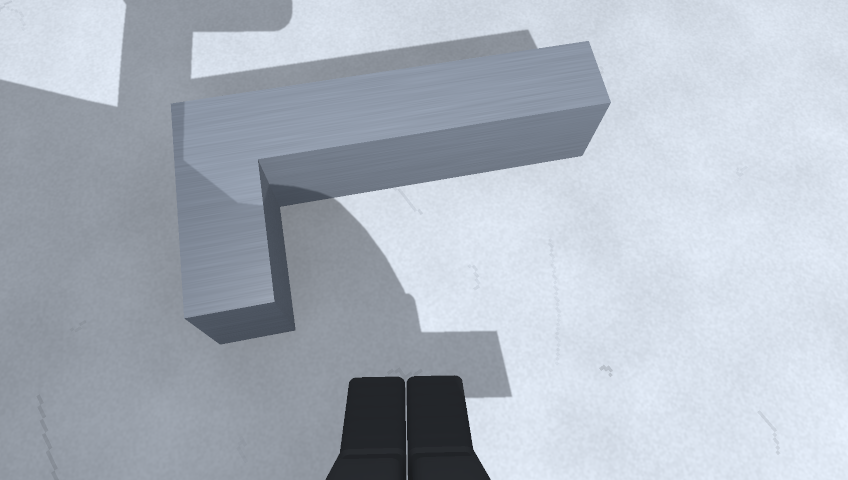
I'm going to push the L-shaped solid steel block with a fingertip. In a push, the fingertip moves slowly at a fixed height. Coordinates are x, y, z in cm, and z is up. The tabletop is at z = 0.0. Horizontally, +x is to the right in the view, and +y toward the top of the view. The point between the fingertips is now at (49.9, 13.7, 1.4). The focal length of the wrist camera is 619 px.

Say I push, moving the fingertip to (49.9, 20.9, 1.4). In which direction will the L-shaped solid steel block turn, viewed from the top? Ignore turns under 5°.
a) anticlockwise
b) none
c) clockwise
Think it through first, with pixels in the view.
The push goes from (406, 426) to (409, 65).
In the view, it goes mostly up.
The center of mass is at (357, 160). Projected to the push's height, it's at (356, 151).
The push's line passes right of the center of mass.
Pushing up, right of the center of mass, turns it counterclockwise.
Answer: a
